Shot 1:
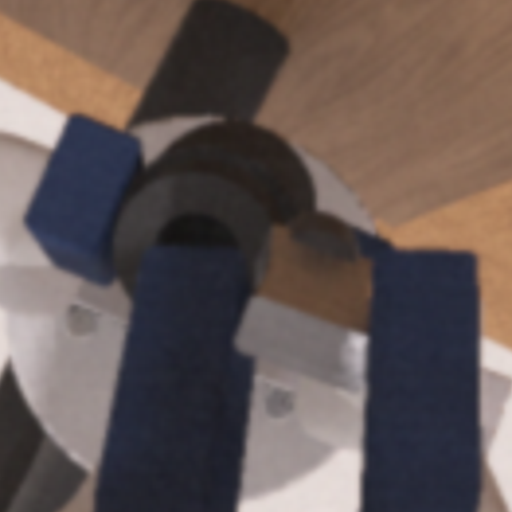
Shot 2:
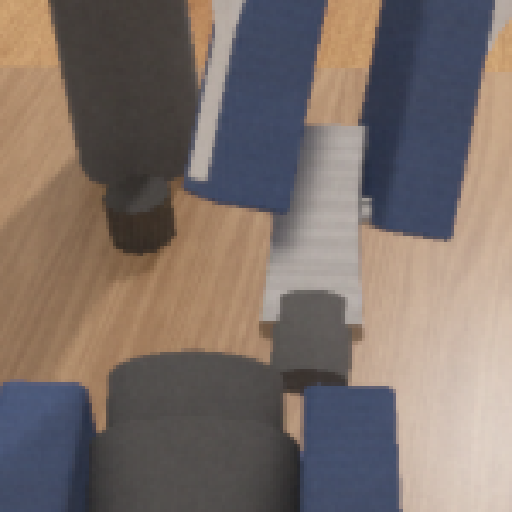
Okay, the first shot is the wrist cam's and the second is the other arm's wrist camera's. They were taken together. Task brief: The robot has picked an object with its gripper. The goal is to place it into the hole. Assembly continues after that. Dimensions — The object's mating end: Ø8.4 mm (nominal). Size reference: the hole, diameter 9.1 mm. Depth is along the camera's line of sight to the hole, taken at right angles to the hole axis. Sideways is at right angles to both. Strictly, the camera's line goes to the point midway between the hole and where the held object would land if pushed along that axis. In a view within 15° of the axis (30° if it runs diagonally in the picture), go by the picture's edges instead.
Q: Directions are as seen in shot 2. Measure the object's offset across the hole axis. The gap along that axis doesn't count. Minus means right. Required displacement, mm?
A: 11.5 mm
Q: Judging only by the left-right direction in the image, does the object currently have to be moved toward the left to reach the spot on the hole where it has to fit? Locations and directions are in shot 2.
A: Yes
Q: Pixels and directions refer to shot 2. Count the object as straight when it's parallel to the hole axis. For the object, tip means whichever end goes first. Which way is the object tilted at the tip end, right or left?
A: Left
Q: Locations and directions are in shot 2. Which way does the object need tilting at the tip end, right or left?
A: Right
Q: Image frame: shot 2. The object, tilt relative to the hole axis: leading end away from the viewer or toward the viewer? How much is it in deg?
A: 1° toward
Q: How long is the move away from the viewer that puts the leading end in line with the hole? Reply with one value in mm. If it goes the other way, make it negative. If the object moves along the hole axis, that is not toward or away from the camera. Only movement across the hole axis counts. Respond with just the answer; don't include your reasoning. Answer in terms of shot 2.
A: -5.4
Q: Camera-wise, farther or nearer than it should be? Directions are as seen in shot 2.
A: Farther
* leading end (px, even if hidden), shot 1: (317, 251)
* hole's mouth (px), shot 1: (196, 256)
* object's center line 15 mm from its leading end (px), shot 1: (312, 293)
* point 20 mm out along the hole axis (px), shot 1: (156, 313)
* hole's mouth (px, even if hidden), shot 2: (195, 381)
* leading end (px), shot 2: (309, 382)
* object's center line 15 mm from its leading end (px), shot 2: (314, 252)
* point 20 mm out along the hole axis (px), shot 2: (198, 201)
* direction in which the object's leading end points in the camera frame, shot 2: [-0.04, 0.89, -0.45]
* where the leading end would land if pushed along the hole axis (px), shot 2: (309, 398)
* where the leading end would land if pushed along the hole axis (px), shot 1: (319, 246)
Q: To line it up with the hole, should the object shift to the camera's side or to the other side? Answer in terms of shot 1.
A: the other side
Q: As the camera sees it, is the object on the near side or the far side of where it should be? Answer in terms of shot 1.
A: the near side
